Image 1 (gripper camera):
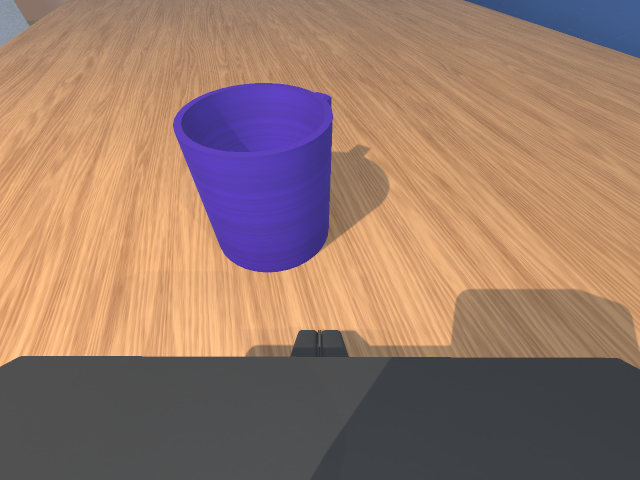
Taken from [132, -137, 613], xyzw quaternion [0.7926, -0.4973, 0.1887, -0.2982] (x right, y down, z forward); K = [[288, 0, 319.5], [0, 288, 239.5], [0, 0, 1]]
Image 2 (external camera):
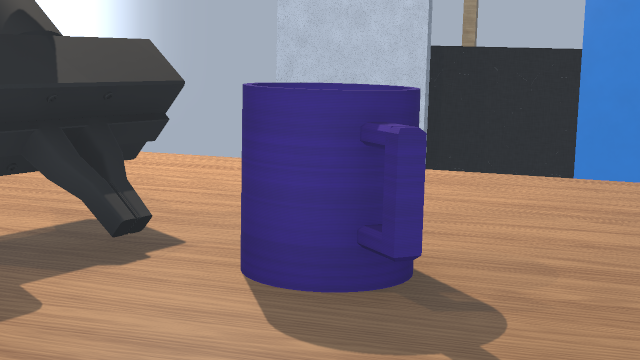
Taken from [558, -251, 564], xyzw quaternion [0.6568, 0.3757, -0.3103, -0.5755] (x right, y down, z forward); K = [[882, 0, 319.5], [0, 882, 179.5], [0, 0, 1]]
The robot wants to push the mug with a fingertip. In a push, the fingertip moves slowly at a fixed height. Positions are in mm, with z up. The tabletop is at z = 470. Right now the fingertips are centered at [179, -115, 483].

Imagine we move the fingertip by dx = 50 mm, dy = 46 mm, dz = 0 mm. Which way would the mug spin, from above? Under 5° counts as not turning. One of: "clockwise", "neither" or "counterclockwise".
neither
